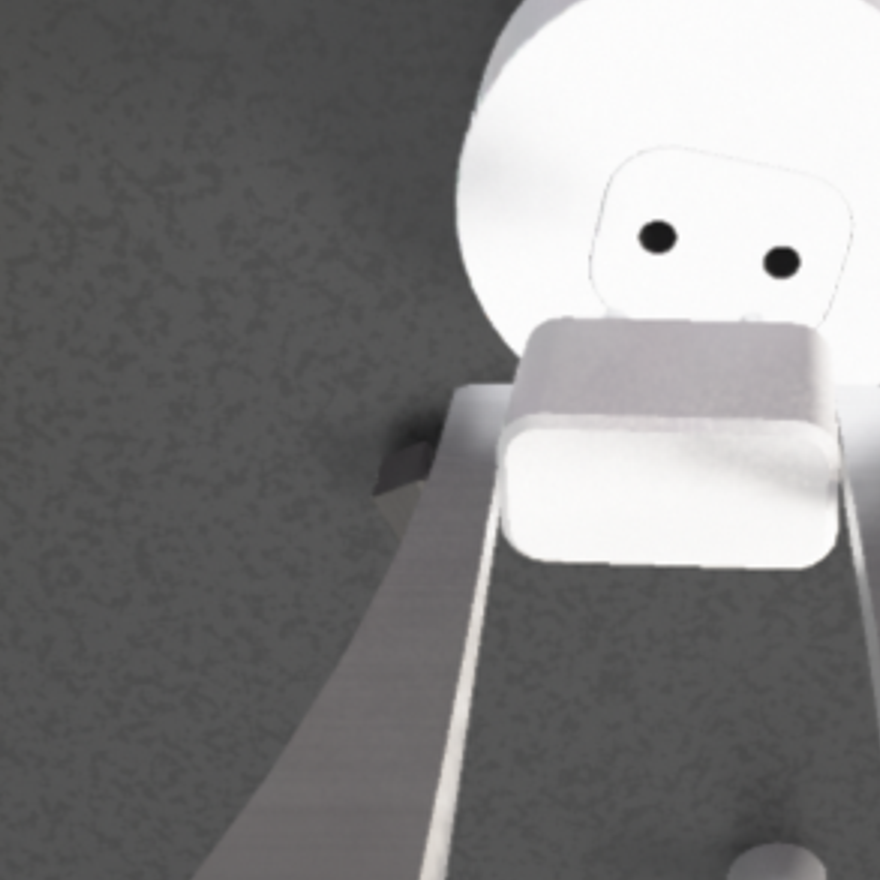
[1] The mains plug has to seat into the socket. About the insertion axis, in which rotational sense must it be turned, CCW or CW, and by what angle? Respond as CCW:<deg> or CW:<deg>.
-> CW:13
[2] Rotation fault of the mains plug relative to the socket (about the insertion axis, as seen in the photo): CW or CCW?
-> CCW
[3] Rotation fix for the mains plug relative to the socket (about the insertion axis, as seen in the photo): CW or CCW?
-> CW
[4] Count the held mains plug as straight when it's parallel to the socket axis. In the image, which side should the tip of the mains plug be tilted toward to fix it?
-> Left
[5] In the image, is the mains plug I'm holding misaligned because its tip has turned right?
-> Yes
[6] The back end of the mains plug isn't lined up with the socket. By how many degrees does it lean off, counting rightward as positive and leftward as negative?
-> -3°
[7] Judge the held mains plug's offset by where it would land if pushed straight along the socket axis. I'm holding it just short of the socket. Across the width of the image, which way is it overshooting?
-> To the left.
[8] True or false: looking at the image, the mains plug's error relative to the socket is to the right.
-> False
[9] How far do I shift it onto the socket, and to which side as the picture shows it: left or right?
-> 6 mm to the right
